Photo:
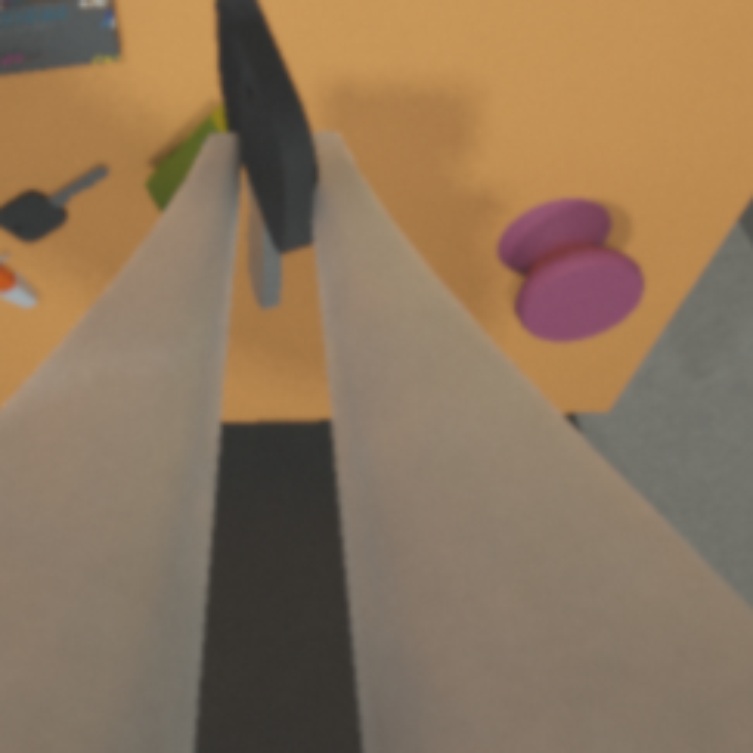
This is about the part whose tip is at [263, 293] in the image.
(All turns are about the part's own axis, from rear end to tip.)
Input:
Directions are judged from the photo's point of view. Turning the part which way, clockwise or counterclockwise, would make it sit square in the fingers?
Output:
clockwise
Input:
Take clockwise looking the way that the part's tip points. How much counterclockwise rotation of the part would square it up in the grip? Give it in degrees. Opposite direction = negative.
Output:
-18
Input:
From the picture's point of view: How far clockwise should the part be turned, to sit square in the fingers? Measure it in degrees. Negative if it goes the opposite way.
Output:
18
